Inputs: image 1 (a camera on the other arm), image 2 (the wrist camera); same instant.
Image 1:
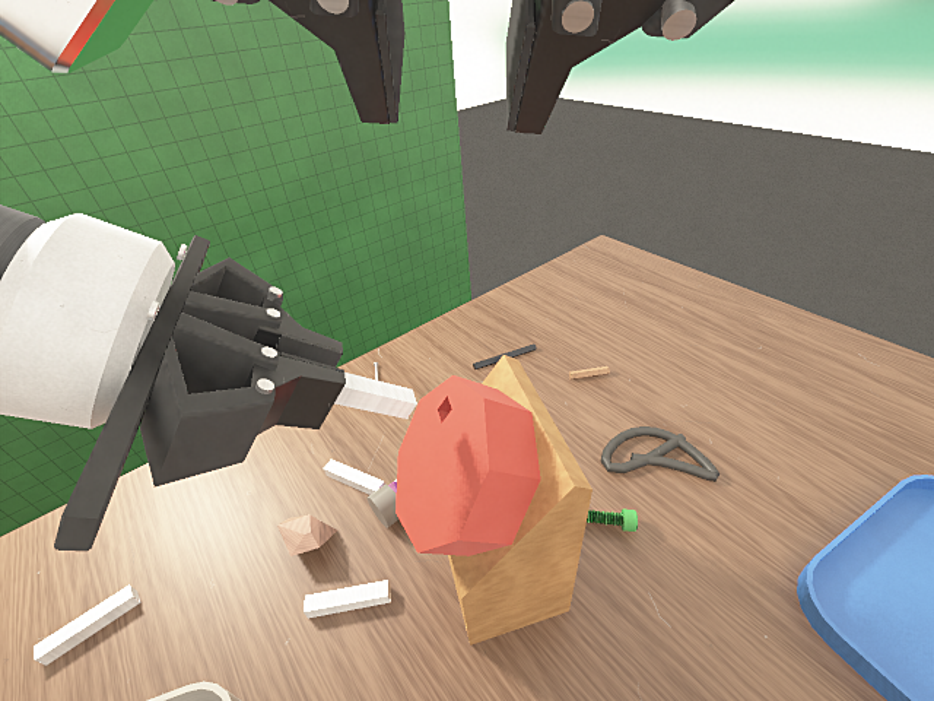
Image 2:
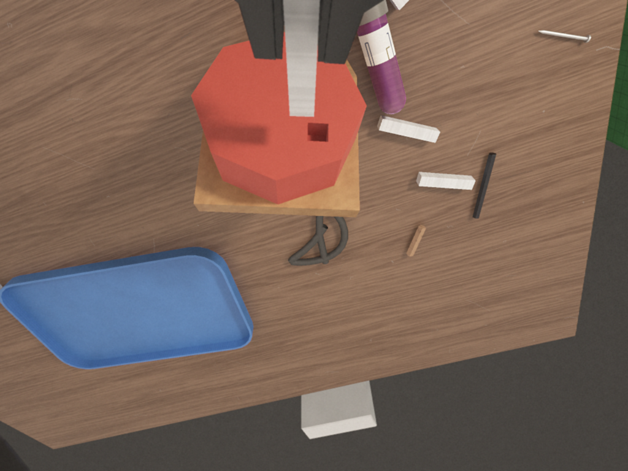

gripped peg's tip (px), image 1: (410, 404)
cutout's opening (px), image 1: (444, 409)
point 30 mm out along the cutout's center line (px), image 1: (383, 393)
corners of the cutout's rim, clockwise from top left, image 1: (447, 395), (452, 409), (441, 423), (437, 409)
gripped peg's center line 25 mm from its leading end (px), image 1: (352, 390)
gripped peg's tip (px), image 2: (302, 106)
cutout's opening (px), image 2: (318, 132)
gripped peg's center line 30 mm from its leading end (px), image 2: (302, 36)
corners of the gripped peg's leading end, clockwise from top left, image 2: (290, 96), (314, 96), (313, 117), (289, 116)
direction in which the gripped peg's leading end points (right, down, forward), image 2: [-0.03, 0.29, 0.96]
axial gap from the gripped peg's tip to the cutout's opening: 21 mm
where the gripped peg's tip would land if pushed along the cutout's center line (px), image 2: (300, 138)
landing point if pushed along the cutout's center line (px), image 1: (452, 415)
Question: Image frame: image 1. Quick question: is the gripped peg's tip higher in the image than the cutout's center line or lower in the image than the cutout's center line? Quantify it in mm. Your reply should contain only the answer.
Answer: lower, 2 mm
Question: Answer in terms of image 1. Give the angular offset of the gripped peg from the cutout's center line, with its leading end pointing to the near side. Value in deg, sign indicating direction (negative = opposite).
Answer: -2
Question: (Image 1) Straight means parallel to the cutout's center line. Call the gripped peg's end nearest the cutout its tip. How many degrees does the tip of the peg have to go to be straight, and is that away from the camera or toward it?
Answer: 2°, toward the camera
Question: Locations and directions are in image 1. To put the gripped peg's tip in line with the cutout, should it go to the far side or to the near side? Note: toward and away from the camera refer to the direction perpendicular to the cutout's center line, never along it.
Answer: far side
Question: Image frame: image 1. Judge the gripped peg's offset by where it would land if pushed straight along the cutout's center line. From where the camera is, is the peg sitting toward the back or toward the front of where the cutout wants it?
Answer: front
